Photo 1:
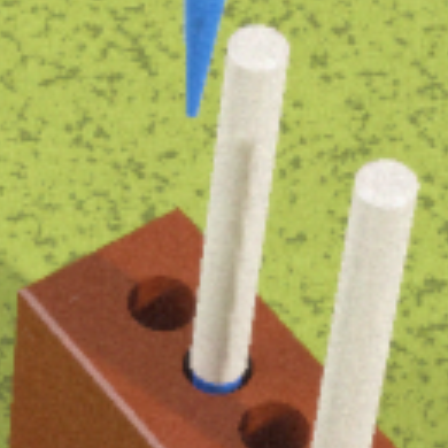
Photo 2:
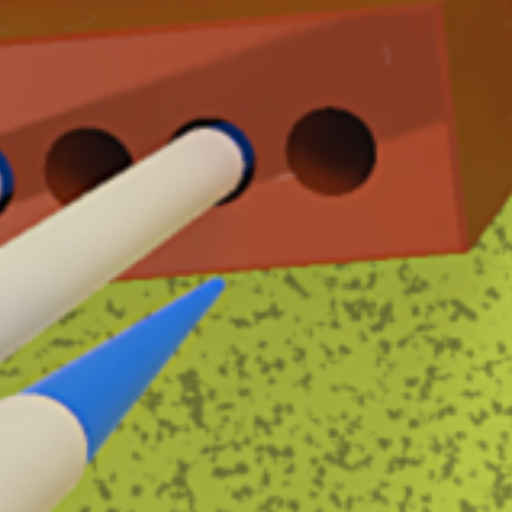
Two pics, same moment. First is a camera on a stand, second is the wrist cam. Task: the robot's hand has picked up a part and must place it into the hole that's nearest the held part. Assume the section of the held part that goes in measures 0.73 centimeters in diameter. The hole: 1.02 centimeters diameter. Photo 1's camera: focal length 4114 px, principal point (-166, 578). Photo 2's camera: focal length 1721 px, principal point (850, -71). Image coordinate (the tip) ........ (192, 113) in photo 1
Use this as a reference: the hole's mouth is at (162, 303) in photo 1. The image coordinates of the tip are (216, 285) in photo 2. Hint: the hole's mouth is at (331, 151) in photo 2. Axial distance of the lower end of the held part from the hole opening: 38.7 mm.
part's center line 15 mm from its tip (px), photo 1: (200, 39)
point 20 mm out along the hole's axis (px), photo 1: (171, 214)
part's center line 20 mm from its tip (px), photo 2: (122, 368)
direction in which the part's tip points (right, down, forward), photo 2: [0.00, -0.11, 0.99]
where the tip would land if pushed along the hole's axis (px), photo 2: (344, 174)
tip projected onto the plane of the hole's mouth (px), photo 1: (172, 290)

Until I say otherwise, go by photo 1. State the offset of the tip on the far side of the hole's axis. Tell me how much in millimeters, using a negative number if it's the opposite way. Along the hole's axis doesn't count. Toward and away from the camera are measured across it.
2.6

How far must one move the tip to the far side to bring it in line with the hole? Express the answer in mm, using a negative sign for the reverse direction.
-2.6

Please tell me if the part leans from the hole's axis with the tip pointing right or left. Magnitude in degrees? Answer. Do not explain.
0°
